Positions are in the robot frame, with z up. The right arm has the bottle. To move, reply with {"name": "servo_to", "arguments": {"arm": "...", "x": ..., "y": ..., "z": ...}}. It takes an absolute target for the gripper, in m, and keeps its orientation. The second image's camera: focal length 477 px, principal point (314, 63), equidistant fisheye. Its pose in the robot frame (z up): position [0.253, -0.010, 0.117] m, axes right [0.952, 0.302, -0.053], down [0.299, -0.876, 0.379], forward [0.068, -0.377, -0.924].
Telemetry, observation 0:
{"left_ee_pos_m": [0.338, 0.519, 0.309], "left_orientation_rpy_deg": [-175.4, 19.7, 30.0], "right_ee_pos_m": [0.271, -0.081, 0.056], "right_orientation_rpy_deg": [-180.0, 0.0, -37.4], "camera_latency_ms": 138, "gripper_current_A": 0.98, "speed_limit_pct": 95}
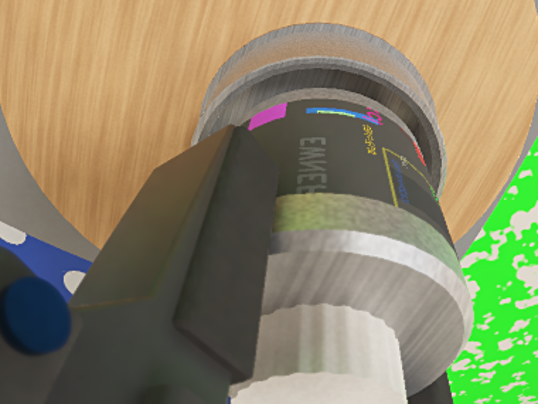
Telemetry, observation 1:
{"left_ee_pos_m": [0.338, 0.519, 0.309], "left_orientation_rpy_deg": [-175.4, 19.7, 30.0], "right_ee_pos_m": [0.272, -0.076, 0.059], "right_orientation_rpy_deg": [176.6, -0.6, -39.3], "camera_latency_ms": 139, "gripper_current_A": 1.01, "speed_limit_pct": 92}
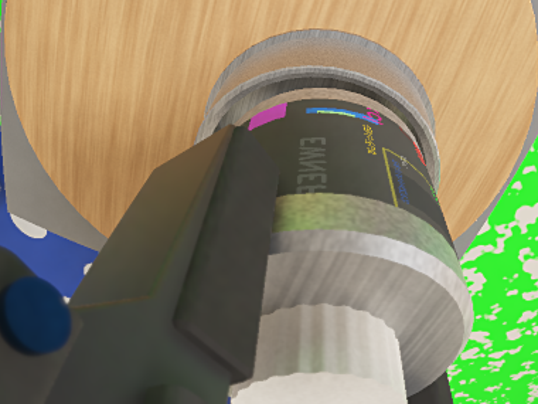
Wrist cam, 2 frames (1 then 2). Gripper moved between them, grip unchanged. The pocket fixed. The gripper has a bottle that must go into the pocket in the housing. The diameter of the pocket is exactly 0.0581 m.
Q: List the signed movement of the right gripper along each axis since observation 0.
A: [0.001, 0.005, 0.003]
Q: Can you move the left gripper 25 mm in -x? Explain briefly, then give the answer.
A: Now at [0.338, 0.519, 0.309]
Move by [-0.025, 0.000, 0.000]
x: 0.338 - 0.025 = 0.313
y: 0.519 + 0.000 = 0.519
z: 0.309 + 0.000 = 0.309
Final answer: {"name": "servo_to", "arguments": {"arm": "left", "x": 0.313, "y": 0.519, "z": 0.309}}
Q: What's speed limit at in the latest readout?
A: 92%
